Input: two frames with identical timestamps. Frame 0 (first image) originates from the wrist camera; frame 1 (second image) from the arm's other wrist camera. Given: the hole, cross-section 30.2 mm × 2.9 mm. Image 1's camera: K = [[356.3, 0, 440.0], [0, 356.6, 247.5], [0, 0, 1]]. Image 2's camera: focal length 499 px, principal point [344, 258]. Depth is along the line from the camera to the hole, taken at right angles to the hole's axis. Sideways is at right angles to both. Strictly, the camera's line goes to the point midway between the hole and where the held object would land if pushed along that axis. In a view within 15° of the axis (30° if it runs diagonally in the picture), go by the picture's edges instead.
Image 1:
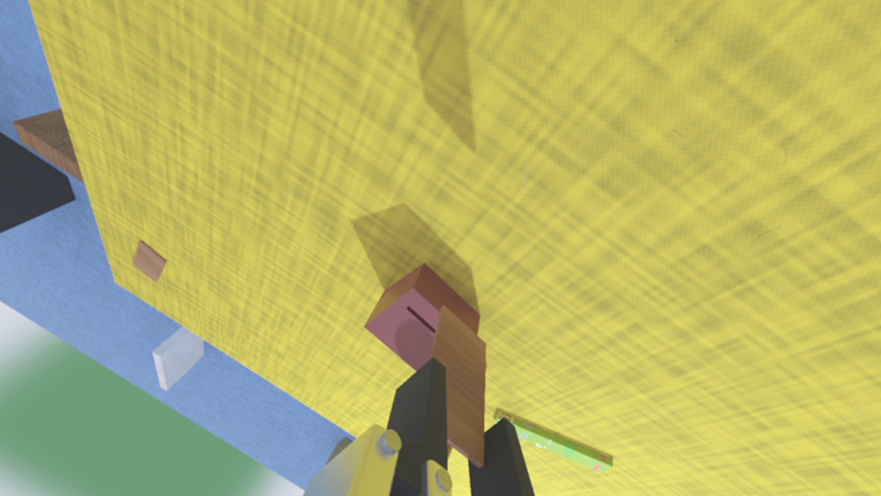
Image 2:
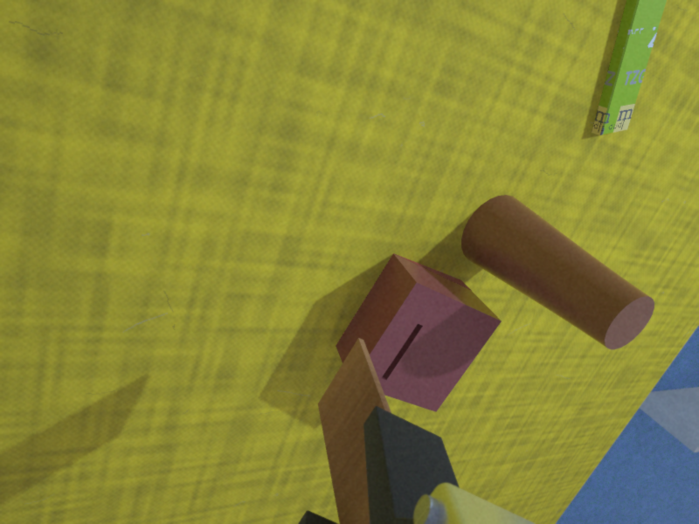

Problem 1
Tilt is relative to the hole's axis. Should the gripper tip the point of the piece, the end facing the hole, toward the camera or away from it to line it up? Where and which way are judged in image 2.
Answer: Toward the camera
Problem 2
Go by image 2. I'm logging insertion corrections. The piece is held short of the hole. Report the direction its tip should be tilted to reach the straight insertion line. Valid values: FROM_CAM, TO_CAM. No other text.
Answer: TO_CAM
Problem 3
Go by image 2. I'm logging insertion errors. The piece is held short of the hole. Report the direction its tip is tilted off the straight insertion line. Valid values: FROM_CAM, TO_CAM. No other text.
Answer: FROM_CAM
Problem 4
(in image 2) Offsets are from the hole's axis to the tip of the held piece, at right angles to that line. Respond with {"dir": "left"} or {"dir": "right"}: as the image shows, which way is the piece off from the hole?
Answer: {"dir": "left"}
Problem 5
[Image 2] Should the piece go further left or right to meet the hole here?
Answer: right
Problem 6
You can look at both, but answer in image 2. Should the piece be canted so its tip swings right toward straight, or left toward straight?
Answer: Left
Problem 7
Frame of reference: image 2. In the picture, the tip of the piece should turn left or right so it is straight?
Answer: left
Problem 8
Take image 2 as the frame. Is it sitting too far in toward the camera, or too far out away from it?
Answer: Too far in toward the camera
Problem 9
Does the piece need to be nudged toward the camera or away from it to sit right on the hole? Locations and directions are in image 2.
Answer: Away from it
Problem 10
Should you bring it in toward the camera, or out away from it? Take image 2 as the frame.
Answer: Out away from it
